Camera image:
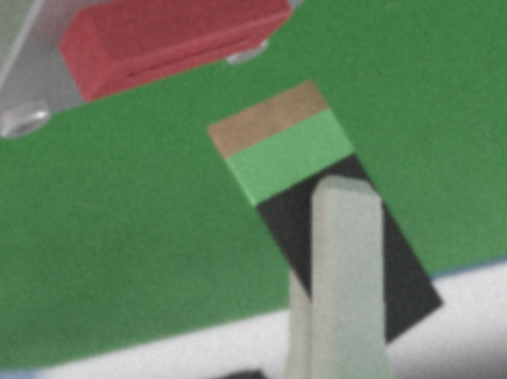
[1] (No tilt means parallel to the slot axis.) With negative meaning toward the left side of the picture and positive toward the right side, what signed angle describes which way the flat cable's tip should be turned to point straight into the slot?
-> +4.6°

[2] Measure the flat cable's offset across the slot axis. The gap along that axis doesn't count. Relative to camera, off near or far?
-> Far

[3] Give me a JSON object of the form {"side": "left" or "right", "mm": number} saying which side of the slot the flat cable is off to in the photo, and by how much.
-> {"side": "right", "mm": 4.6}

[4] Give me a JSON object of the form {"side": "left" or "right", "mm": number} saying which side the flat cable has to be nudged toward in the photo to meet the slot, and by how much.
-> {"side": "left", "mm": 4.6}
